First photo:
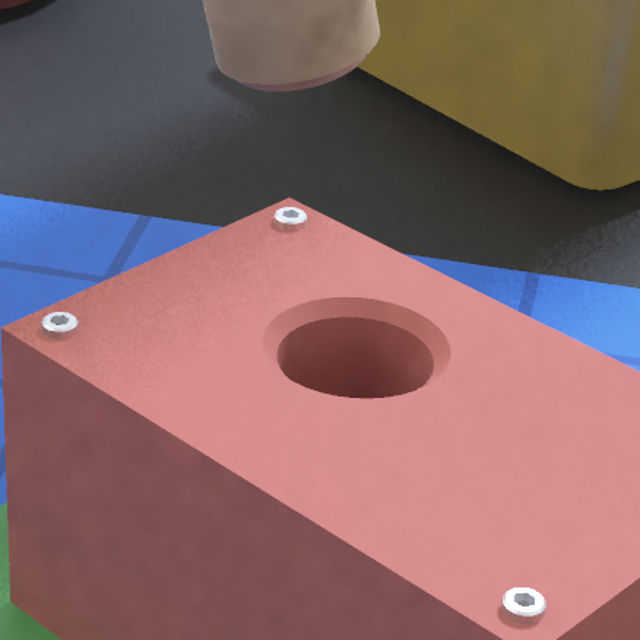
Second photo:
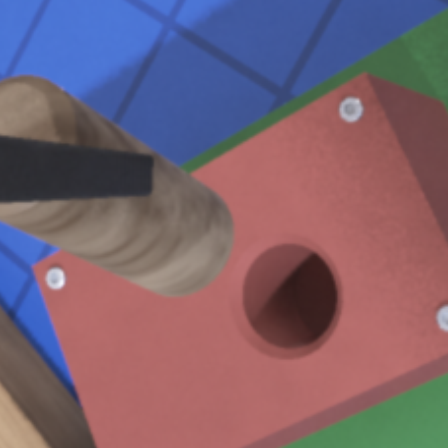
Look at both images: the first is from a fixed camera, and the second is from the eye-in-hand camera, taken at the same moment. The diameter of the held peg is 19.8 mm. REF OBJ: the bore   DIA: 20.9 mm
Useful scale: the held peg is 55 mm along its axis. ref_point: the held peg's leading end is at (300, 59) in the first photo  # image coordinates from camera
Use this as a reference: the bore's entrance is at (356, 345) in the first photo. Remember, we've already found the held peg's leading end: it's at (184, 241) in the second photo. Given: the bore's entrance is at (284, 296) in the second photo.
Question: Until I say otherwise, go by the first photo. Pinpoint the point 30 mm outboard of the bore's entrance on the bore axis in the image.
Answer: (373, 141)
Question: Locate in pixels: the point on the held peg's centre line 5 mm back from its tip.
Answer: (293, 21)
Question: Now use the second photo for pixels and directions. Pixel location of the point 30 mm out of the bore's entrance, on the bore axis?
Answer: (210, 298)
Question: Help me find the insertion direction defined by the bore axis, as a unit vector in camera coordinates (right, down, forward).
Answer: [0.51, 0.10, 0.85]
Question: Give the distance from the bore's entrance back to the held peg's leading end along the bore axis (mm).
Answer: 41.5 mm
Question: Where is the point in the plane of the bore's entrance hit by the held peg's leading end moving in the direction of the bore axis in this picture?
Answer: (290, 246)
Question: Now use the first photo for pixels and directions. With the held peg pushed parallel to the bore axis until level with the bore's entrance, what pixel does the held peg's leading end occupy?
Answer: (283, 351)
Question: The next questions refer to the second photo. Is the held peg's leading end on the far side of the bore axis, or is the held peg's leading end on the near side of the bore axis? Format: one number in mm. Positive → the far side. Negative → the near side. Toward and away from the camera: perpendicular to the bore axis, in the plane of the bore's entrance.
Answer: -1.4
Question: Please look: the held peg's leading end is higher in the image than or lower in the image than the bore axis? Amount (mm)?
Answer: Higher, 9.7 mm
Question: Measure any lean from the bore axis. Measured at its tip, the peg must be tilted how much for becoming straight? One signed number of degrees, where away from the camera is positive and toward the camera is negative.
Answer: -3.8°
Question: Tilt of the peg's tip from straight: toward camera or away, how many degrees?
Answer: Away, 3.8°
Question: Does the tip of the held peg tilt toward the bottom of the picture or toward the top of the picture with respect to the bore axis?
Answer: Down
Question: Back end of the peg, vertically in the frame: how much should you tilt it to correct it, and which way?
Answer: 12.7°, down
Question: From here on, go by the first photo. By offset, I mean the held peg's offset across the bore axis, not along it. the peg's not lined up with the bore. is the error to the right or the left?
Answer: to the left
